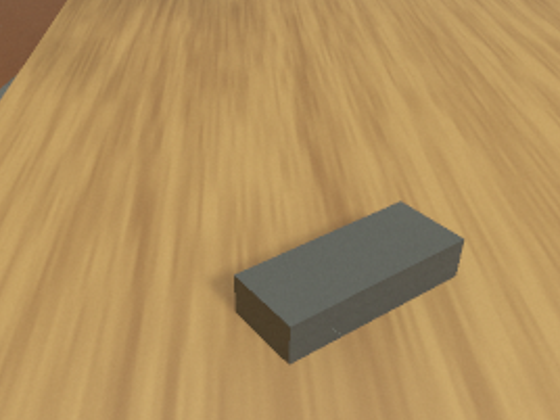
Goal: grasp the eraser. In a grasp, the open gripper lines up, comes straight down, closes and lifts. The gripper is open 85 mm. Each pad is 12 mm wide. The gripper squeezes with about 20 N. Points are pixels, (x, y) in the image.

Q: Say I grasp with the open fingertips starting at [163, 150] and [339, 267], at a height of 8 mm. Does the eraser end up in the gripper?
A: No.
